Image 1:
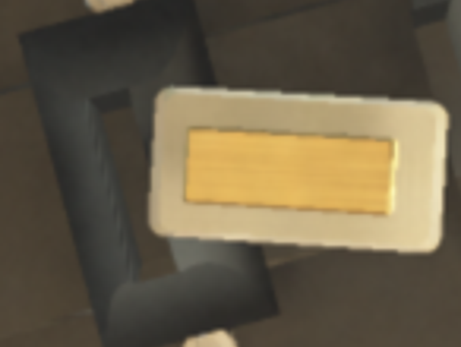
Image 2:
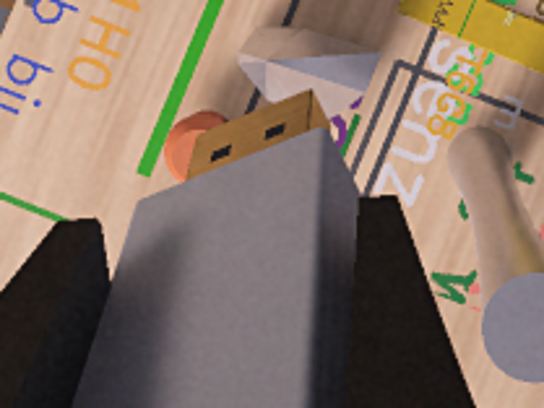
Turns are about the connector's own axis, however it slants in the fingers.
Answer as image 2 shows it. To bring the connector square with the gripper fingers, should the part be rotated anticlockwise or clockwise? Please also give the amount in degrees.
Clockwise, 19°
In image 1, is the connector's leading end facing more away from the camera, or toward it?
Toward
